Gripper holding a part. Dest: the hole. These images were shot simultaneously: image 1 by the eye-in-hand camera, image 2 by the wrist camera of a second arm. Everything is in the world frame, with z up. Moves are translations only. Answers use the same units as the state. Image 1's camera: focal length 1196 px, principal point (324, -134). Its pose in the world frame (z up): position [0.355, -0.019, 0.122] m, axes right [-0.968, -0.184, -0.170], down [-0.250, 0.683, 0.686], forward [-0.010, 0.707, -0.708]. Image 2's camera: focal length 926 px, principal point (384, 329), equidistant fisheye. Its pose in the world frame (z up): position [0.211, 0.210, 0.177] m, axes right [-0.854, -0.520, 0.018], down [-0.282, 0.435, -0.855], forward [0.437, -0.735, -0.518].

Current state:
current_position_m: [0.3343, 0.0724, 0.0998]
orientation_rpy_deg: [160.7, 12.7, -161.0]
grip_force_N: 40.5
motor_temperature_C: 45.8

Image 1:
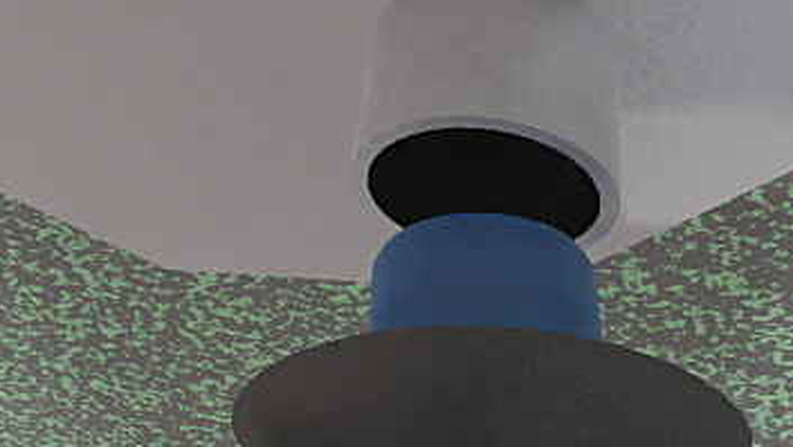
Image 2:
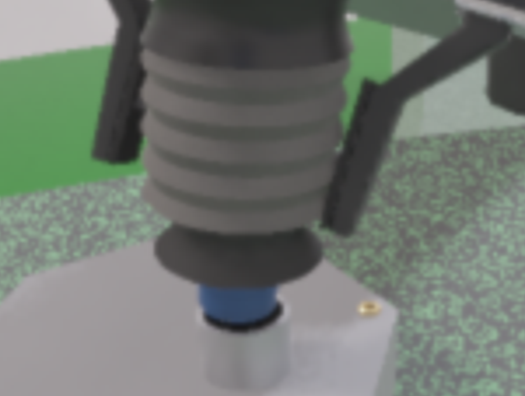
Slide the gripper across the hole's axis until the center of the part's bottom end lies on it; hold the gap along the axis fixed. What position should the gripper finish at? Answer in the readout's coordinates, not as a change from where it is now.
[0.3358, 0.0689, 0.0998]

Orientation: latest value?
[160.7, 12.7, -161.0]
